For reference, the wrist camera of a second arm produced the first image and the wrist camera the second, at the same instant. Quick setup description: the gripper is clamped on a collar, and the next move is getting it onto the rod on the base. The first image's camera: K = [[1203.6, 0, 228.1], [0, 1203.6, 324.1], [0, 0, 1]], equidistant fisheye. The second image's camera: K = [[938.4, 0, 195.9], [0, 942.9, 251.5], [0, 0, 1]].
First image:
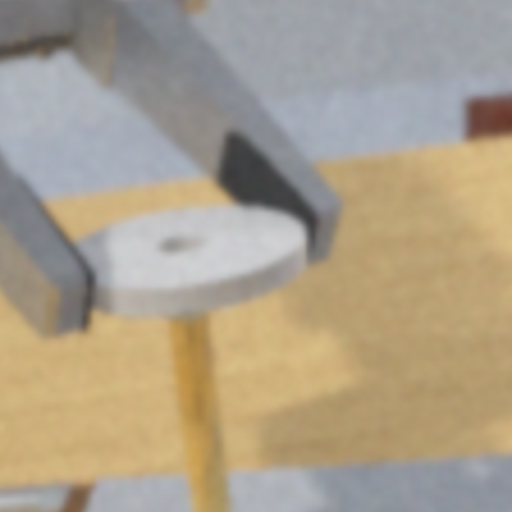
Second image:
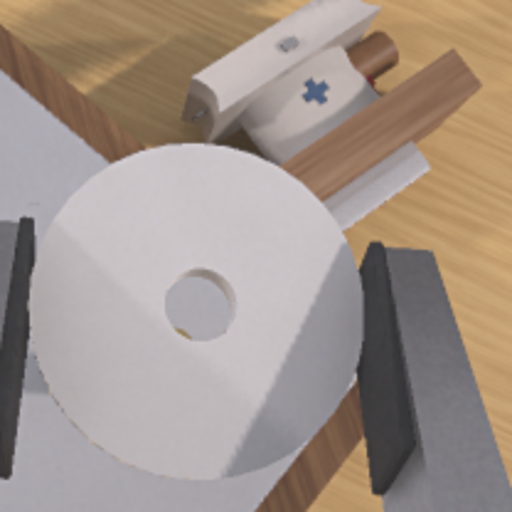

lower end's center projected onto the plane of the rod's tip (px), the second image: (187, 322)
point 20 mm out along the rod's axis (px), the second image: (185, 335)
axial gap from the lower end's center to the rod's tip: 9.1 mm
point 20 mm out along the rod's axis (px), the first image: (174, 198)
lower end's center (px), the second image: (195, 311)
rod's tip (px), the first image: (188, 315)

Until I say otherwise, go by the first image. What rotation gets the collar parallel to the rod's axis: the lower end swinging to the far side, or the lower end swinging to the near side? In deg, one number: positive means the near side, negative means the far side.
2.4

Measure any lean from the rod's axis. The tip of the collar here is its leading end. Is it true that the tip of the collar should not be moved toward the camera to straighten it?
No

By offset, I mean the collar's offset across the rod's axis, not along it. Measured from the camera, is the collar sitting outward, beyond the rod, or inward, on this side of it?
Inward

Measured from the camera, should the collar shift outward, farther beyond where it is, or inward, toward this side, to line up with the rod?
Outward
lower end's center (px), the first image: (185, 271)
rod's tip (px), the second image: (170, 354)
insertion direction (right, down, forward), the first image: [0.10, 0.94, 0.34]

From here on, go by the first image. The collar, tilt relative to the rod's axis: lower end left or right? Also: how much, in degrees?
right, 0.9°

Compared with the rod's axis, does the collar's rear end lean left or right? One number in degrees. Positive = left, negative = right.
0.9
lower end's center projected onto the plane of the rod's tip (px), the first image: (191, 324)

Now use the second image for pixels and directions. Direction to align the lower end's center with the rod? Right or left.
left

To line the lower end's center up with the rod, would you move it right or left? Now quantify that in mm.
left, 2.2 mm
